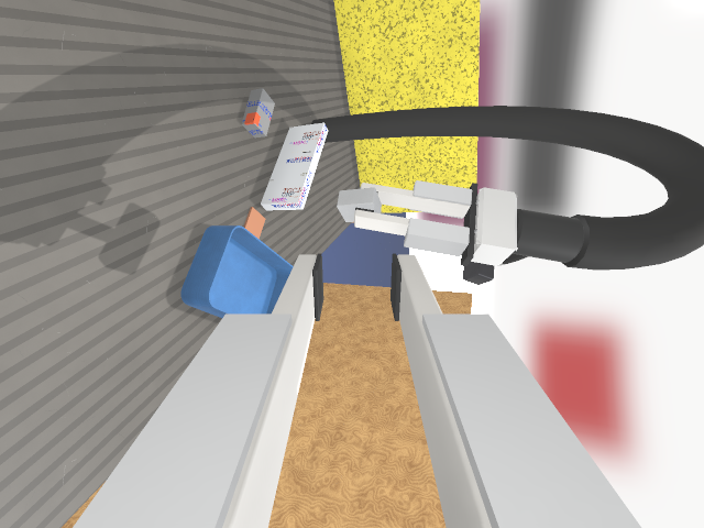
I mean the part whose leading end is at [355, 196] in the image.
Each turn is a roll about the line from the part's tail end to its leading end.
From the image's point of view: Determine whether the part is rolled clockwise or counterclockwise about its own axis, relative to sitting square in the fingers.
Counterclockwise
